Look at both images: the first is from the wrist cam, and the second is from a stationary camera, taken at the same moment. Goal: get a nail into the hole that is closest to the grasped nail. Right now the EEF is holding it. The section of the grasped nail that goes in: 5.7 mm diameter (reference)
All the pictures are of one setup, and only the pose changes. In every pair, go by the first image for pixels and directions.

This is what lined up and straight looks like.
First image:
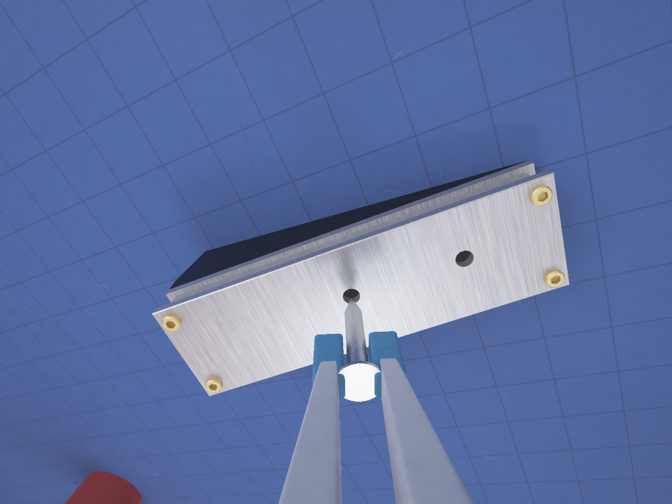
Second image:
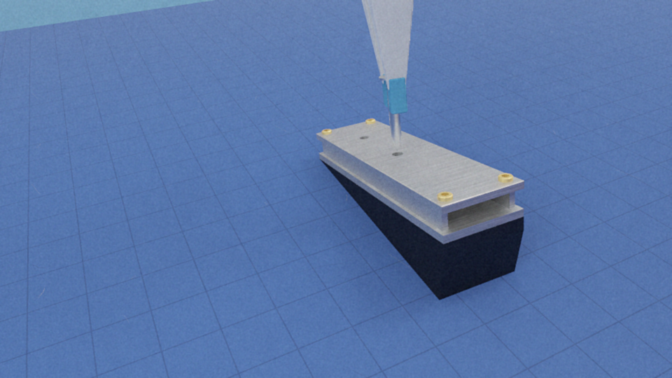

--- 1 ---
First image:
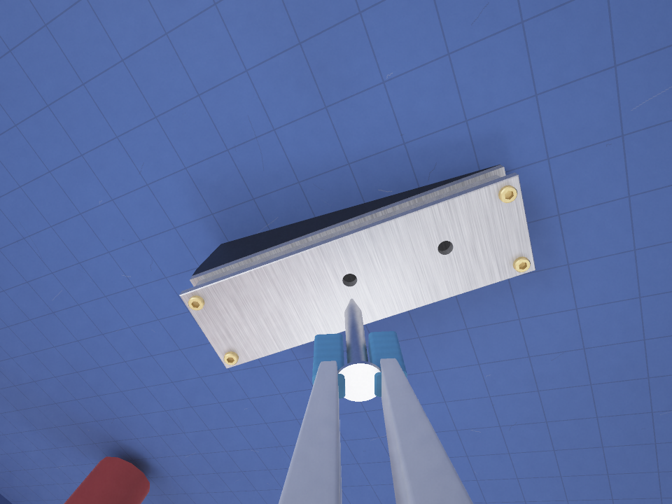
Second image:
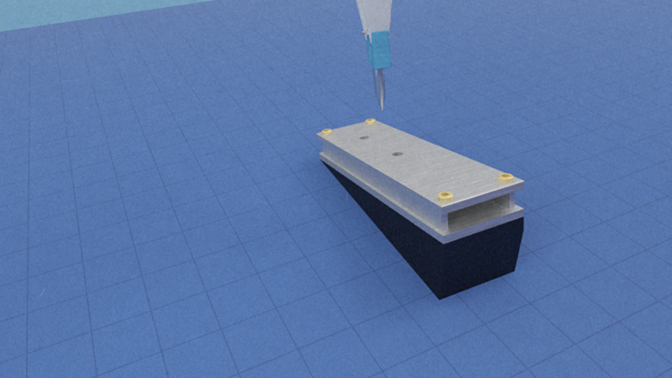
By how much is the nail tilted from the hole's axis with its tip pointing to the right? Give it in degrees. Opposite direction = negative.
0
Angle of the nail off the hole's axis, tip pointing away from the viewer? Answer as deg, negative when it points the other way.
0
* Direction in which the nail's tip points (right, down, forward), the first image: [-0.01, -0.42, 0.91]
